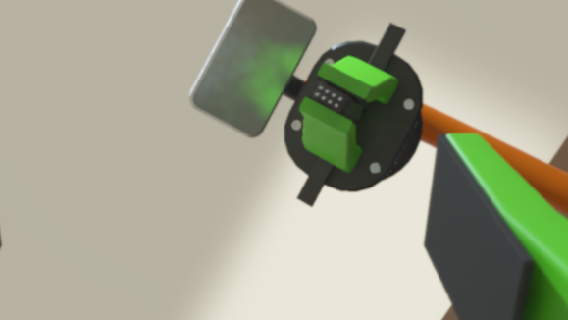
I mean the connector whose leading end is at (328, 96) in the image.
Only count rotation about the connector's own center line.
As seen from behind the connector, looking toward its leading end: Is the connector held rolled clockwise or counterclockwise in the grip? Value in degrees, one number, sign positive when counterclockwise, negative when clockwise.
+1.7
